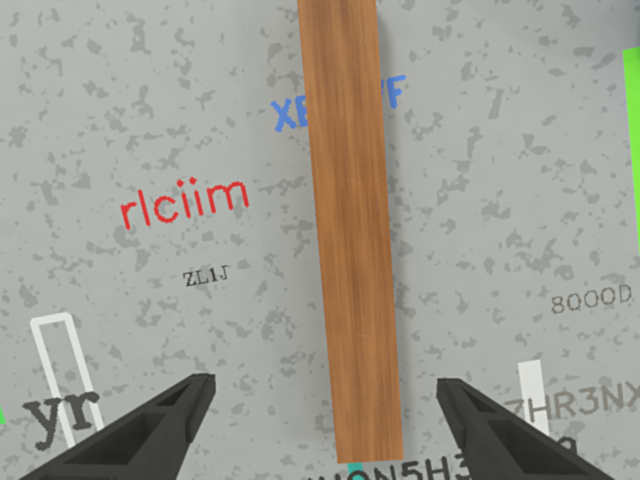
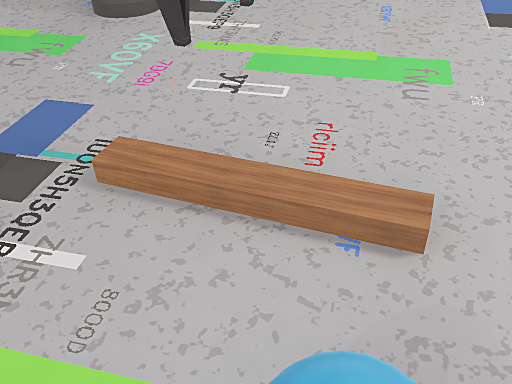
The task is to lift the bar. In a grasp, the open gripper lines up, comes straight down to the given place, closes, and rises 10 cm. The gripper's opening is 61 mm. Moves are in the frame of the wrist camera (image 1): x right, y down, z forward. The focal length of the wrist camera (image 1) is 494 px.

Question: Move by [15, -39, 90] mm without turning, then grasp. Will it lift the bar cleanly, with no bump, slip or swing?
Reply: Yes.

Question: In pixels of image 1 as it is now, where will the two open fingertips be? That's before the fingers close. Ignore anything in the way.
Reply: [288, 240] and [422, 242]

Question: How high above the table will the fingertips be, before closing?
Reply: 8 mm

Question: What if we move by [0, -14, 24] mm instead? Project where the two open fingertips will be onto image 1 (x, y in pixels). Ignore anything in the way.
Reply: [231, 319] and [418, 322]

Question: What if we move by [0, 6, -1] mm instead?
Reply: [215, 404] and [437, 409]

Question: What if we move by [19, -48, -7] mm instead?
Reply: [281, 210] and [515, 213]

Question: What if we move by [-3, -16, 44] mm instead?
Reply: [233, 306] and [400, 309]
